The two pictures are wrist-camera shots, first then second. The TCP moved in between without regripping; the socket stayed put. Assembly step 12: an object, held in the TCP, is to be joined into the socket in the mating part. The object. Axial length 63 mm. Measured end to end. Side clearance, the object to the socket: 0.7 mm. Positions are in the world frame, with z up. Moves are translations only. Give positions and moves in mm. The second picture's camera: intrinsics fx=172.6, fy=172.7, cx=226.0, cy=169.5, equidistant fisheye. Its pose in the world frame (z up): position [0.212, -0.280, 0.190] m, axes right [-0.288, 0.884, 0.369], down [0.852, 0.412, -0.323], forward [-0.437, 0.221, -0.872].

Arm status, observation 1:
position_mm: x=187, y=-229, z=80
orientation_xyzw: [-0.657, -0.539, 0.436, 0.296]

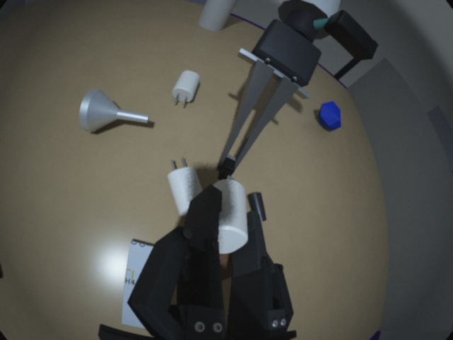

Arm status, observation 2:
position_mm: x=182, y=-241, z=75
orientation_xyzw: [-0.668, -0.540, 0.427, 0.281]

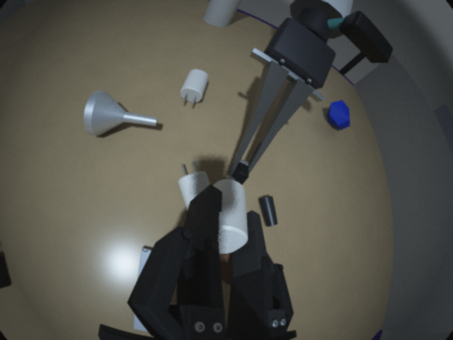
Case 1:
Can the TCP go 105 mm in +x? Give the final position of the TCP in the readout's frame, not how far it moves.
x=287, y=-241, z=75
